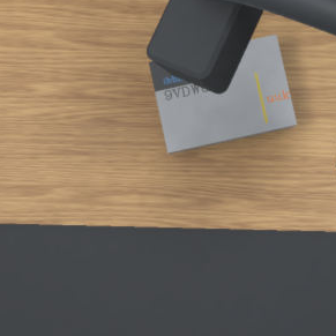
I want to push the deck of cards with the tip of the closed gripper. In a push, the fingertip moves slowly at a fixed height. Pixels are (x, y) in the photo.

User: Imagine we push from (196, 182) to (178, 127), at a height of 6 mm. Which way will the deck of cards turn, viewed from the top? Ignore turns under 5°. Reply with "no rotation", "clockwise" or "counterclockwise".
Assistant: clockwise
